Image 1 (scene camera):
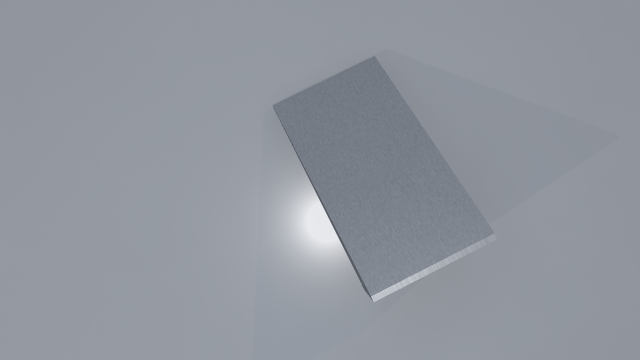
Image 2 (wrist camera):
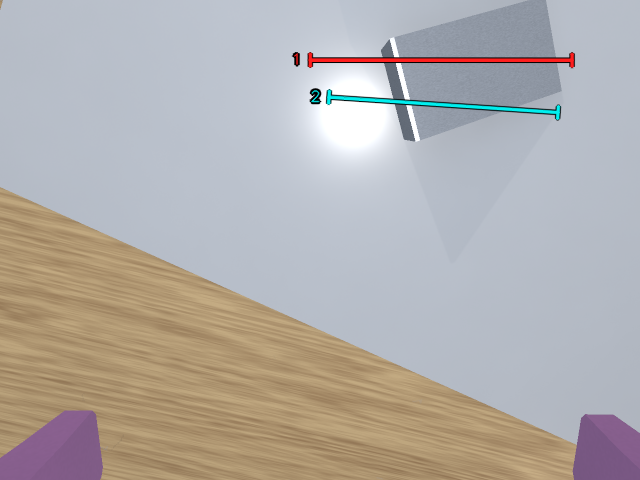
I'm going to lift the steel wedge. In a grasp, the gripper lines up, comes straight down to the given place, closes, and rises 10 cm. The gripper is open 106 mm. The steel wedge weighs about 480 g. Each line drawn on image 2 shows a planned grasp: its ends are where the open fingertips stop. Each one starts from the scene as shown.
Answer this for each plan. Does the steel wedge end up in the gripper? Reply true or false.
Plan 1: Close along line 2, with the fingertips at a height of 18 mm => false
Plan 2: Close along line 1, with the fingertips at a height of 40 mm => false
